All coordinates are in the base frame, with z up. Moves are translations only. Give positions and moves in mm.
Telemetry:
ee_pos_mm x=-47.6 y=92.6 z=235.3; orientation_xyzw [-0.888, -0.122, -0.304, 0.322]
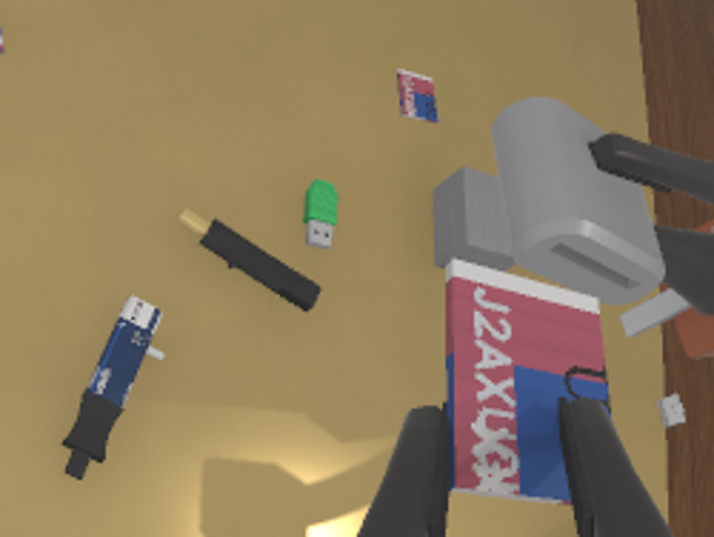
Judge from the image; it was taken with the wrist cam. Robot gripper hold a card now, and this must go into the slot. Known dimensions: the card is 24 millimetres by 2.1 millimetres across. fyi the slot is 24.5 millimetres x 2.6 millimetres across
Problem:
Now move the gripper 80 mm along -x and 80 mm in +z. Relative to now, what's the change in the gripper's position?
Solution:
x=-80.0 y=0.0 z=80.0
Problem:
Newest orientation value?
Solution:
[-0.888, -0.122, -0.304, 0.322]
